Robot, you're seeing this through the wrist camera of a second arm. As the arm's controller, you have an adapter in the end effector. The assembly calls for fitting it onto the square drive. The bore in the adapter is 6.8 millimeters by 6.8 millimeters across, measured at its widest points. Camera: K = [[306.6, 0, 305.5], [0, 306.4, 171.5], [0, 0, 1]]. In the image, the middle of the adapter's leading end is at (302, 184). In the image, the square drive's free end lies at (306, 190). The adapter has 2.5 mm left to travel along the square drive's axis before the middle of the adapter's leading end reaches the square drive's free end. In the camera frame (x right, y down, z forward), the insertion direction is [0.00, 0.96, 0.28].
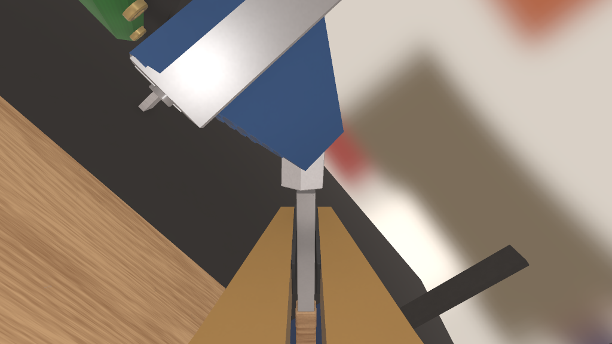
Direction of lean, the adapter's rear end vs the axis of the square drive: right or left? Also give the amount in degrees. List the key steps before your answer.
Leading end at (302, 184)
10 mm back along its center line: (303, 155)
If it were straight, that would be at (302, 155)
The difference has a component of 1.1 px right
At about 3.04 px/mm, that's 1.1 / 3.04 = 0.4 mm
Its rear end leans asin(0.4 / 10) = 2° that way, so its leading end points left
Answer: Right, 2°
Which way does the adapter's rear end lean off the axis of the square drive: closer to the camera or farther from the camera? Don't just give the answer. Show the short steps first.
If it were straight, the adapter would be seen about 71° from end-on
It's seen about 74° from end-on
Its rear end leans 74 - 71 = 3° farther from the camera, so its leading end points closer to the camera
Answer: Farther
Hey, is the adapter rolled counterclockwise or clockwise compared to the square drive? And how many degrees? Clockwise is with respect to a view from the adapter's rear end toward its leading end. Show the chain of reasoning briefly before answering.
Across its leading end, its midline runs from (282, 186) to (321, 182)
Matched to the square drive, that would run from (281, 183) to (324, 185)
So it's rolled about 25° counterclockwise
Answer: Counterclockwise, 25°
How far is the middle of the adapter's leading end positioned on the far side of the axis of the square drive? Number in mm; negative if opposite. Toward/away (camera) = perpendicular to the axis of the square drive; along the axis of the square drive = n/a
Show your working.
Leading end at (302, 184), square drive at (306, 190)
Gap along the axis ≈ 2.5 mm
Pushed straight on, it lands at (302, 191)
Its miss has a component of 1.3 px closer to the camera
Scale that way ≈ 1.01 px/mm
Offset = 1.3 / 1.01 = 1.3 mm
Answer: -1.3
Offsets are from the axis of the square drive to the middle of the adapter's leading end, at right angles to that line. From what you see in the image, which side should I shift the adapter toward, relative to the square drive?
The right
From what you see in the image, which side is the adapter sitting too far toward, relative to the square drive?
The left
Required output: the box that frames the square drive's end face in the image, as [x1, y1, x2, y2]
[296, 187, 315, 193]
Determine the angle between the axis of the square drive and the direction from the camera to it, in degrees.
70°
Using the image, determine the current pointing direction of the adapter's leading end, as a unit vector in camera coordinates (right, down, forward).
[-0.04, 0.97, 0.23]
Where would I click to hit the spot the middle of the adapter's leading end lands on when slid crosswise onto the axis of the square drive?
(306, 183)
